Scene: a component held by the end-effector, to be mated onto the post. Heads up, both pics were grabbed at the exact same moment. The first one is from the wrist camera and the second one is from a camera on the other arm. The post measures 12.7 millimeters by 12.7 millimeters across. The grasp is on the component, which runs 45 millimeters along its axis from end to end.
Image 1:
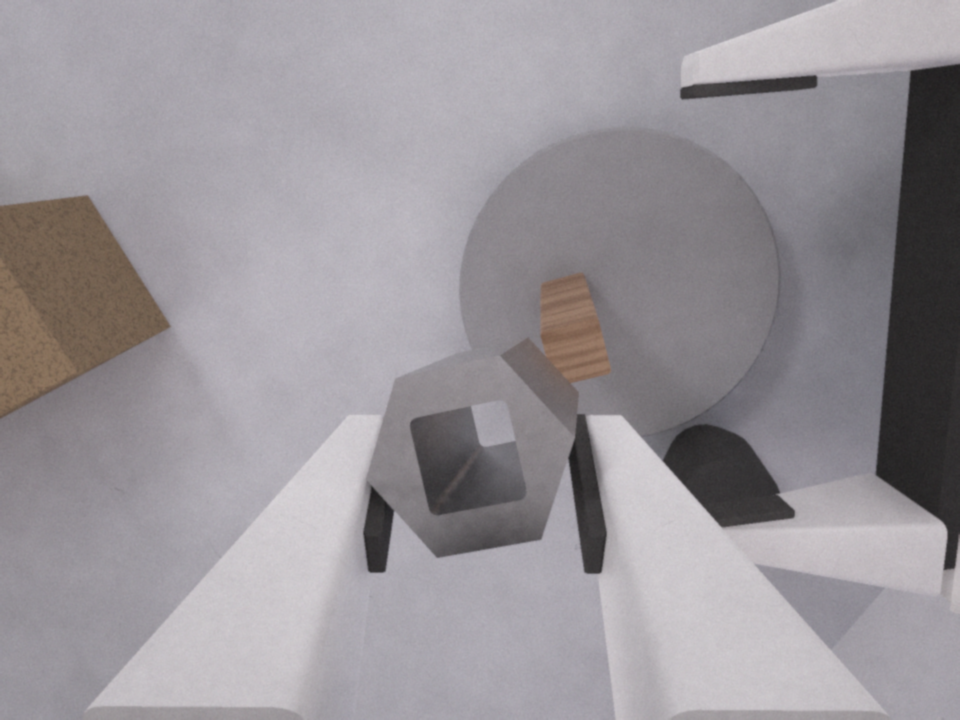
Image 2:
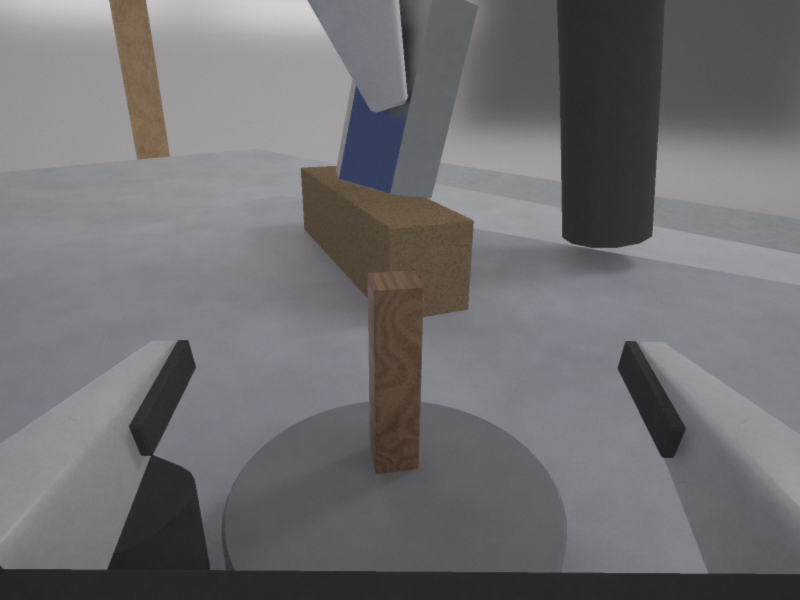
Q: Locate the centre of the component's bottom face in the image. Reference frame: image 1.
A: (506, 407)

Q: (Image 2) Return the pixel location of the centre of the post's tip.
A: (394, 280)

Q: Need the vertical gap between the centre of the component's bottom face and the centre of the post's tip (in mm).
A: 22

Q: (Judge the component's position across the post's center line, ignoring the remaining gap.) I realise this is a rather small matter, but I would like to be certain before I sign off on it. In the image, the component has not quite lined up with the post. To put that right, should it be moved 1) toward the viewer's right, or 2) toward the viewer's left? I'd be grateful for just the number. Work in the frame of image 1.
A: 1

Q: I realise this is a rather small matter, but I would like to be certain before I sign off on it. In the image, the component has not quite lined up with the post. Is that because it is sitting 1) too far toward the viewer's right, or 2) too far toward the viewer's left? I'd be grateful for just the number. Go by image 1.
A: 2

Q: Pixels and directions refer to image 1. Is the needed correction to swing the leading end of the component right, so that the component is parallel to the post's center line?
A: no

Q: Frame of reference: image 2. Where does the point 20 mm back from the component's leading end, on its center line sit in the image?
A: (398, 106)

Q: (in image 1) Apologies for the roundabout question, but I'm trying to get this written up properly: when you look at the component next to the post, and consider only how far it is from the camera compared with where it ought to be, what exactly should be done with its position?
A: Move it closer to the camera

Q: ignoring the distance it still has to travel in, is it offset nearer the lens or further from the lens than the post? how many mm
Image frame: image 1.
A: further from the lens, 4 mm

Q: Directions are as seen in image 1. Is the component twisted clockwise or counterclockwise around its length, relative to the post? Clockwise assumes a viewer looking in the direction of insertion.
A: clockwise

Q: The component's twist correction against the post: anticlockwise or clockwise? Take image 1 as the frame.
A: The twist correction is anticlockwise.

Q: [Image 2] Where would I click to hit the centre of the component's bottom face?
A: (382, 184)

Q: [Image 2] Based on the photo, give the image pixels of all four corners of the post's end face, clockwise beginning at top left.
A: (366, 273), (413, 270), (424, 287), (374, 290)

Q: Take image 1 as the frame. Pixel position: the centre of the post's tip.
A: (575, 352)

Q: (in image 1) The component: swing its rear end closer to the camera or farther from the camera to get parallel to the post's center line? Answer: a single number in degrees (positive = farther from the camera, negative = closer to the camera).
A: +12

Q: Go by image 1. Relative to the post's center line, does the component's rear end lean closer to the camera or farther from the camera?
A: closer

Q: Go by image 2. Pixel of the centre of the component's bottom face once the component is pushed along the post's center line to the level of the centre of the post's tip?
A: (382, 262)

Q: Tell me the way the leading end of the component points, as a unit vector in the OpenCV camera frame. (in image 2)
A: [-0.22, 0.92, 0.33]

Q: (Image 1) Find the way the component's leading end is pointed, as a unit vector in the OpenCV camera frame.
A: [0.15, -0.08, 0.99]

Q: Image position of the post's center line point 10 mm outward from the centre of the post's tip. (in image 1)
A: (578, 366)

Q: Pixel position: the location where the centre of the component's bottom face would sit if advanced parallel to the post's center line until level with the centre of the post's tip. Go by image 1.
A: (510, 372)
